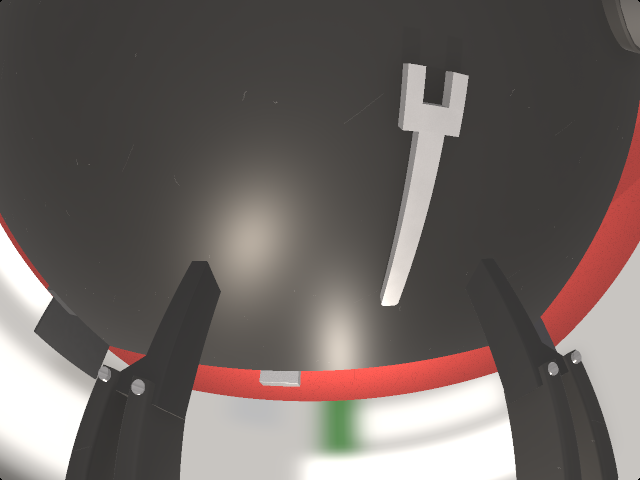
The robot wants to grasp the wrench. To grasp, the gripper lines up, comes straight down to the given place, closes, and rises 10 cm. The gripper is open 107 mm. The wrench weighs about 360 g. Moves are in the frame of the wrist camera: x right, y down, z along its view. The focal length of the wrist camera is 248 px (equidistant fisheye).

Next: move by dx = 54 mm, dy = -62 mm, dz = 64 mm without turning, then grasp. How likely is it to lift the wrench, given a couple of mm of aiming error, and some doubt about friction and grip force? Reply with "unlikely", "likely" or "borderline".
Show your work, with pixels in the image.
Open fingertips: (339, 167) and (479, 176)
Their height above the table: 5 mm
Way in: clear.
The fingers overlap it by 6 mm from their tips.
Width at the pads: 17 mm
Once gripped, the pads press on it head-on.
Weight: about 360 g
Center of mass: (414, 204), 28 mm horizontally from the middle of where it's gripped
The pads can hold that.
Answer: likely
